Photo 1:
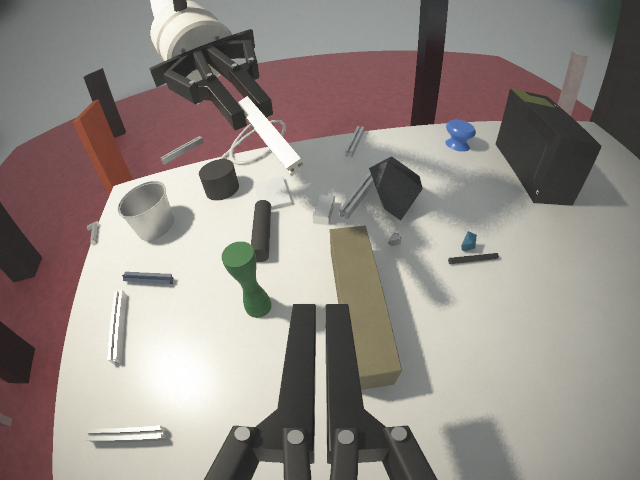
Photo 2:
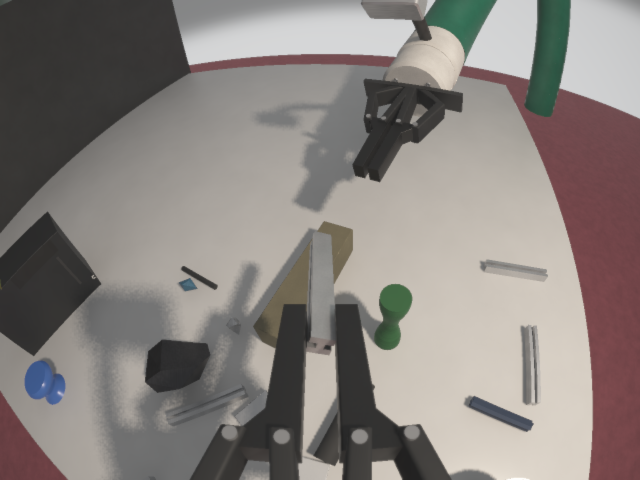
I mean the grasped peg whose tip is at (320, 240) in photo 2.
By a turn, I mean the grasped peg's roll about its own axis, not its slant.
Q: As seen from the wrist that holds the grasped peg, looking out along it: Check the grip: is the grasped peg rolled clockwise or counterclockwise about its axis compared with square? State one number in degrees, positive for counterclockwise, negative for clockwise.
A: -15

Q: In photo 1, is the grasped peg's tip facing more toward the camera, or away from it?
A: toward

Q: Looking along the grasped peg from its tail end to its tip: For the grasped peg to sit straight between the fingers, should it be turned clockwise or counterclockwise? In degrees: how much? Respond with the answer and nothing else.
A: 15° counterclockwise
